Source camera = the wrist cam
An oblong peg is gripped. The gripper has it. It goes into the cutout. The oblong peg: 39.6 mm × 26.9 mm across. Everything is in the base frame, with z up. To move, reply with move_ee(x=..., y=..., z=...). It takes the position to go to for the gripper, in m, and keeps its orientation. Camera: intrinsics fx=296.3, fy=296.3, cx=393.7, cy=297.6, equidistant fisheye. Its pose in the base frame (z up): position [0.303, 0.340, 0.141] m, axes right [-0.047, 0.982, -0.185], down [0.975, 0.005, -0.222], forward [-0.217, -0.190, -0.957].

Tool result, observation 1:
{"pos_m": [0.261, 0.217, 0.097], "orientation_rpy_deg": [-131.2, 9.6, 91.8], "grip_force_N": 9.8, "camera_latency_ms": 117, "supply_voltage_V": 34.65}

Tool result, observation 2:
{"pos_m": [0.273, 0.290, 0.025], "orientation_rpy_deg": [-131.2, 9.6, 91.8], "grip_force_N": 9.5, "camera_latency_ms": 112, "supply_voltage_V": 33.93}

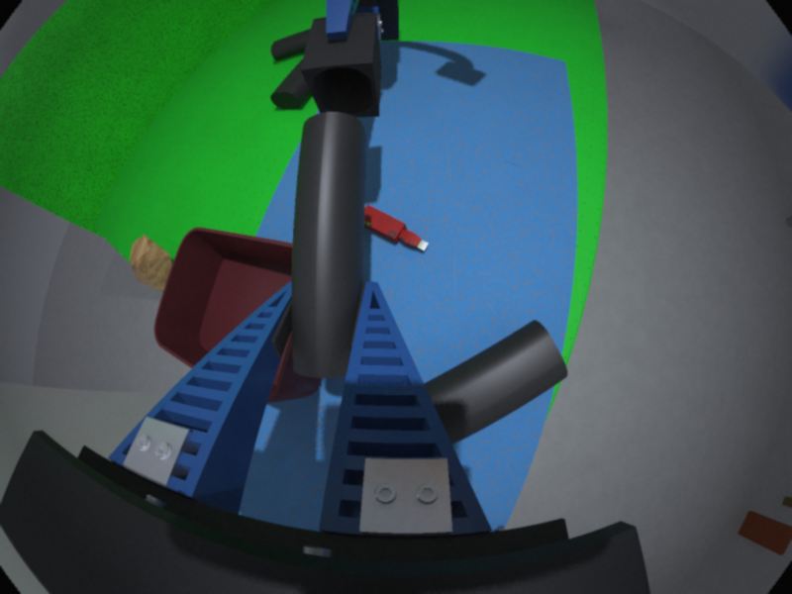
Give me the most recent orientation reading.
[-131.2, 9.6, 91.8]
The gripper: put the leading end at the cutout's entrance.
move_ee(x=0.249, y=0.292, z=0.031)
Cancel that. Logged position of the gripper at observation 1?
[0.261, 0.217, 0.097]
